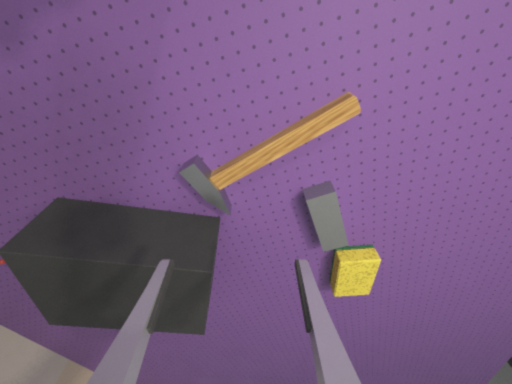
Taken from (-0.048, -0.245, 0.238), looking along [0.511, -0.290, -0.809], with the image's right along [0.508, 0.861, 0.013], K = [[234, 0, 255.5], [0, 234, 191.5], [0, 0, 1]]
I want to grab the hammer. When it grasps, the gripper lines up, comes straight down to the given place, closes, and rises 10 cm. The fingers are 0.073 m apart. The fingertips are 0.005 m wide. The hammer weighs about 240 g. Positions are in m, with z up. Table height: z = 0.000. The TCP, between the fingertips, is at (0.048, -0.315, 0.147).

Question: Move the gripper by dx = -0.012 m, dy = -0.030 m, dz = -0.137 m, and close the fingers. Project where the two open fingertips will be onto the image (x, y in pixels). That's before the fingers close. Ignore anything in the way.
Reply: (180, 160) and (247, 161)

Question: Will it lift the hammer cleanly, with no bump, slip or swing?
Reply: No.

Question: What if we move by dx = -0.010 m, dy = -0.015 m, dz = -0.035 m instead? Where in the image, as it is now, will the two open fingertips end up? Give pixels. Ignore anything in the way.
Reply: (162, 221) and (263, 221)

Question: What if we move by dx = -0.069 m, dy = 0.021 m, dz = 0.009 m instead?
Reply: (89, 168) and (272, 169)
